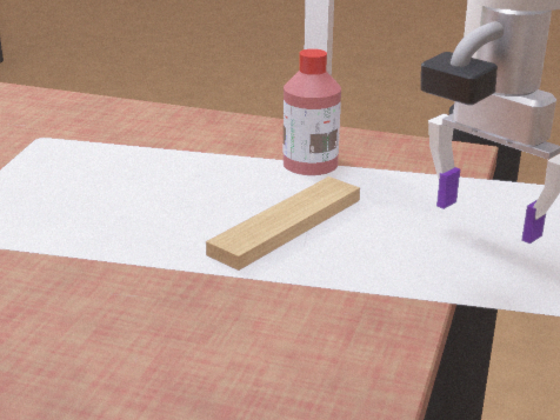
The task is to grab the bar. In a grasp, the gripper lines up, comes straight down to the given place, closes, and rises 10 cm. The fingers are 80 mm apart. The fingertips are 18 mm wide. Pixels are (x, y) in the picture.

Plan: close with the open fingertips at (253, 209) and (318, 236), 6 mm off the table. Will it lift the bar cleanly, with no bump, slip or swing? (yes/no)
yes
